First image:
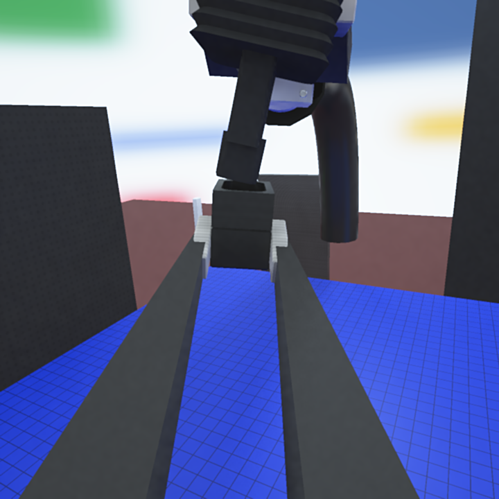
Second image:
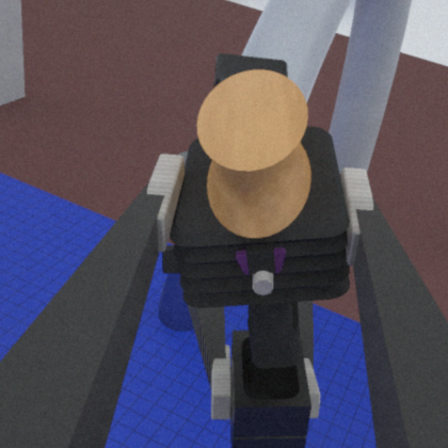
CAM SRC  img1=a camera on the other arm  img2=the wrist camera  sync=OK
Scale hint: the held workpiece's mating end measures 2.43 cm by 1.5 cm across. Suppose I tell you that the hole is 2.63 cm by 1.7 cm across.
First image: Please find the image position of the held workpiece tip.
(237, 177)
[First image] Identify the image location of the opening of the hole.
(244, 185)
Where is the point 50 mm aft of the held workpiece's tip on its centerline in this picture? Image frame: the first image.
(267, 32)
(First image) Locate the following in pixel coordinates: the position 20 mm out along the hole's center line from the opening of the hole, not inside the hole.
(246, 133)
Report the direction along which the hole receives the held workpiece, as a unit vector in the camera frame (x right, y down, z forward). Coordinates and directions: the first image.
[-0.06, 0.95, 0.30]
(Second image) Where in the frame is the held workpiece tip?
(276, 340)
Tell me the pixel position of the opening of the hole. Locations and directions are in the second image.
(269, 365)
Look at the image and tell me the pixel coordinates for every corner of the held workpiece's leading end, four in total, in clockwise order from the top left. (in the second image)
(254, 316), (297, 313), (300, 366), (253, 369)
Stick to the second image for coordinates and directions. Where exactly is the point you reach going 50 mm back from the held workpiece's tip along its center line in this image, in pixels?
(262, 209)
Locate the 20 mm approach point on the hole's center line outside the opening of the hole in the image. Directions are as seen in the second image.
(274, 317)
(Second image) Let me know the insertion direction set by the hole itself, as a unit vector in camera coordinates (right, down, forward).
[-0.08, 0.83, 0.55]
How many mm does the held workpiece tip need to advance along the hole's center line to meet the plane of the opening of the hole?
3.9 mm
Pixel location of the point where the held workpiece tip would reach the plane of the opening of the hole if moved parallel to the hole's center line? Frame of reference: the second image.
(275, 348)
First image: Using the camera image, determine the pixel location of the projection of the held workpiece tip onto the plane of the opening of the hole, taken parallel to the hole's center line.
(237, 187)
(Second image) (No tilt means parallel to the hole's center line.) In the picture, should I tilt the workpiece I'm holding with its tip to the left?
Yes
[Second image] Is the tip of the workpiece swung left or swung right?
It's swung right.
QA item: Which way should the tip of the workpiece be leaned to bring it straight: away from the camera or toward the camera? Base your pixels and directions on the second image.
The tip should be leaned 2° toward the camera.
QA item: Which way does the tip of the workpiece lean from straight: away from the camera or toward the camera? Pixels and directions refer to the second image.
The tip leans 2° away from the camera.
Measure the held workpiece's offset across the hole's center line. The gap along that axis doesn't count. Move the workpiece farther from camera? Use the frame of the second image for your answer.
No
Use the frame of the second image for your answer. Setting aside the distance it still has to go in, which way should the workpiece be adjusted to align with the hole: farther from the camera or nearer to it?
Nearer
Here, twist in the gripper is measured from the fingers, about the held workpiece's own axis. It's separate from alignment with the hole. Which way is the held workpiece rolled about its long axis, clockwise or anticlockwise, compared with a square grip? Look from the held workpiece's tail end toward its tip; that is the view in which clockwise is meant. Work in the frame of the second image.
anticlockwise
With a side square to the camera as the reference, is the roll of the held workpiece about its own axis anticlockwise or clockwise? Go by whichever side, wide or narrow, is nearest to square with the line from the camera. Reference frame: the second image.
clockwise
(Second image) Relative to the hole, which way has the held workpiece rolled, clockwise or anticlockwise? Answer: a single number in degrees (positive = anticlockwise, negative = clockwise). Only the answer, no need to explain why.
-4
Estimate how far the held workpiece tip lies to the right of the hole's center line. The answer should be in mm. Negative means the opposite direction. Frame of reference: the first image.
-2.6
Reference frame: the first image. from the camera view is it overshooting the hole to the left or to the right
to the left
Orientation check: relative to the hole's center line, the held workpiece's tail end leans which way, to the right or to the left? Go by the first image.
right
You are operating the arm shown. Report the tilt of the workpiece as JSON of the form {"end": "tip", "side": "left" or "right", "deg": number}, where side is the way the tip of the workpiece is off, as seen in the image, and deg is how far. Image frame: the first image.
{"end": "tip", "side": "left", "deg": 9}
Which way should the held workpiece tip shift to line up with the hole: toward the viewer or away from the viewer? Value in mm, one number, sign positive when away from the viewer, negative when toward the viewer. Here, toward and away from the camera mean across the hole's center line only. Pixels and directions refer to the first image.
7.2
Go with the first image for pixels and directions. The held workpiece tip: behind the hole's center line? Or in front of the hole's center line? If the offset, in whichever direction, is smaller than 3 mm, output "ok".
in front
